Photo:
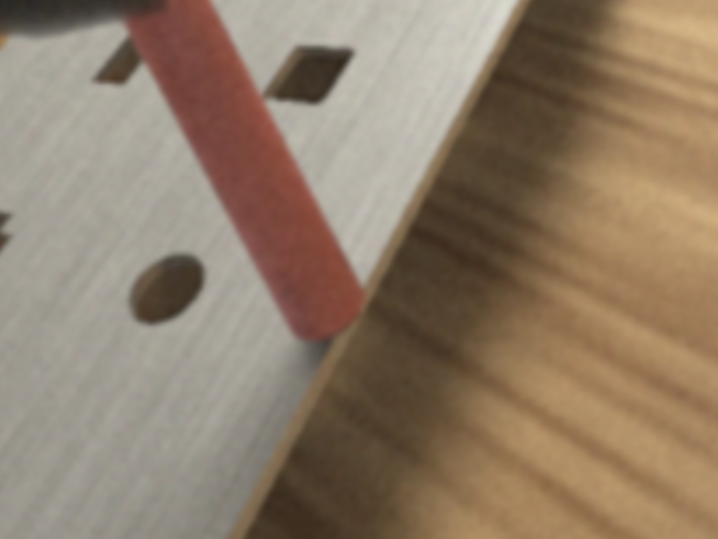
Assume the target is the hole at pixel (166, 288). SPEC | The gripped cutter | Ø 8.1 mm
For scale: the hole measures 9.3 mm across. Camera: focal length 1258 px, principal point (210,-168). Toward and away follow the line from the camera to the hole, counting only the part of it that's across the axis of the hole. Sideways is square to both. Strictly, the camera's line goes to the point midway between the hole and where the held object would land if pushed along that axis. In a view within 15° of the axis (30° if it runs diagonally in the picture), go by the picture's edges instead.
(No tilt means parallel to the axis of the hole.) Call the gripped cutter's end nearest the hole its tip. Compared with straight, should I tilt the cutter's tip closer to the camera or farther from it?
Farther from the camera.
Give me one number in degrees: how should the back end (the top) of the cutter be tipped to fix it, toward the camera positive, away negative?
+14°
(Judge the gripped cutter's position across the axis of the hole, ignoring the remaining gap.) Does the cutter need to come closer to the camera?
No.
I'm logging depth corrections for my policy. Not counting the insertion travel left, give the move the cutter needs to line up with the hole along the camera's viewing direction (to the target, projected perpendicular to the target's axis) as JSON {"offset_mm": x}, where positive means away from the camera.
{"offset_mm": 19.0}
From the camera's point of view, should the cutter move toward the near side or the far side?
Toward the far side.
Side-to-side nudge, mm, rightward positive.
-12.3 mm
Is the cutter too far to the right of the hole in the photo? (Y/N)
Y
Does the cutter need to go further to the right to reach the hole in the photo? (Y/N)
N
